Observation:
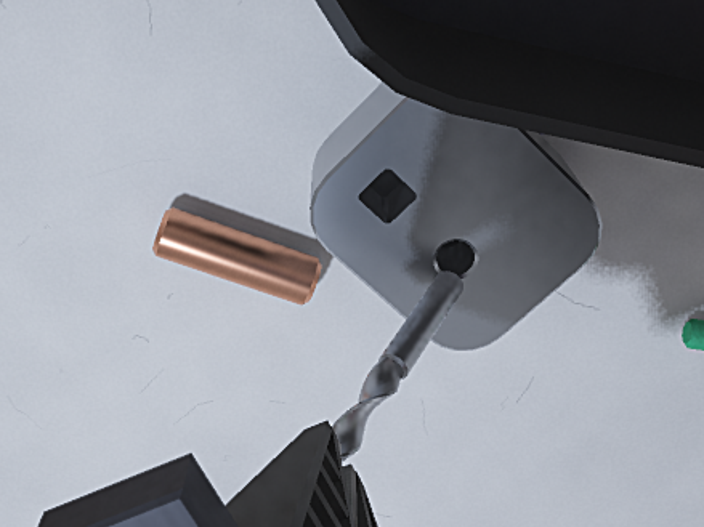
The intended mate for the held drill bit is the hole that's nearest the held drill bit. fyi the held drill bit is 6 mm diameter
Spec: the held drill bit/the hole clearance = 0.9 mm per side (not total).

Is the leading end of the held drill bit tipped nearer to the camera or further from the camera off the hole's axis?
nearer
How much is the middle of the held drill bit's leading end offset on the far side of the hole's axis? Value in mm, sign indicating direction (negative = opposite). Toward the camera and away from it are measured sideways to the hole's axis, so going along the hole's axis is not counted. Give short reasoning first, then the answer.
Leading end at (450, 281), hole at (455, 259)
Gap along the axis ≈ 3.6 mm
Pushed straight in, it lands at (448, 274)
Its miss has a component of 12.6 px further from the camera
Scale that way ≈ 4.45 px/mm
Offset = 12.6 / 4.45 = 2.8 mm
Final answer: 2.8
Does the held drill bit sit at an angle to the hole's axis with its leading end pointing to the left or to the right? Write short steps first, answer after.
Leading end at (450, 281)
30 mm back along its center line: (387, 375)
If it were straight, that would be at (470, 355)
The difference has a component of 86.4 px to the left
At about 5.7 px/mm, that's 86.4 / 5.7 = 15.2 mm
Its tail end leans asin(15.2 / 30) = 30° that way, so its leading end points to the right
Final answer: right
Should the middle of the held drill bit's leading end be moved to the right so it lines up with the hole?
yes
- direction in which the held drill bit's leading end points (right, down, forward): [0.46, -0.55, 0.69]
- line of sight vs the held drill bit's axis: 42°
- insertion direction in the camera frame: [0.00, -0.41, 0.91]
